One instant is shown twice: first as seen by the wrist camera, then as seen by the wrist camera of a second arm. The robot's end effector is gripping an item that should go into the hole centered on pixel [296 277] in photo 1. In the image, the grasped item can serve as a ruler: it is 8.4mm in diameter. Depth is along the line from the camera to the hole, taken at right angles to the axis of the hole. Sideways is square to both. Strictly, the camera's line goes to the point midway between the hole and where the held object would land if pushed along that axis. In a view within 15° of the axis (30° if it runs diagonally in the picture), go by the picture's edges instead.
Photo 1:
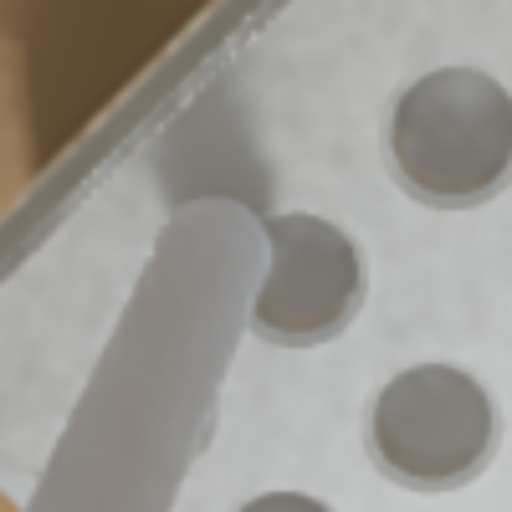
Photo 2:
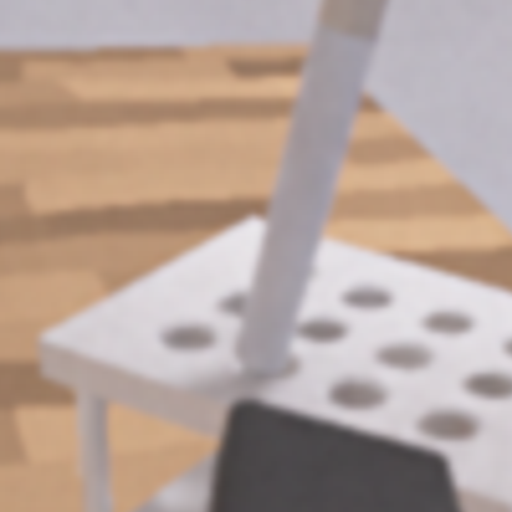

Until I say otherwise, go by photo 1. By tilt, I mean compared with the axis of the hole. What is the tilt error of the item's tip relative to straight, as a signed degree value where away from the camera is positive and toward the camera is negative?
-12°

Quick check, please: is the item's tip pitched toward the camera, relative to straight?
Yes

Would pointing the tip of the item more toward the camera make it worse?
Yes

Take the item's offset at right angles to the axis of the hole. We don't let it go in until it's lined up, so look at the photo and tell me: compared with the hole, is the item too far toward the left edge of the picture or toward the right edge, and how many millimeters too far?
Toward the left edge, 6.3 mm

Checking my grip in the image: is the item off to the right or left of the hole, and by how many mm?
Left, 6.3 mm
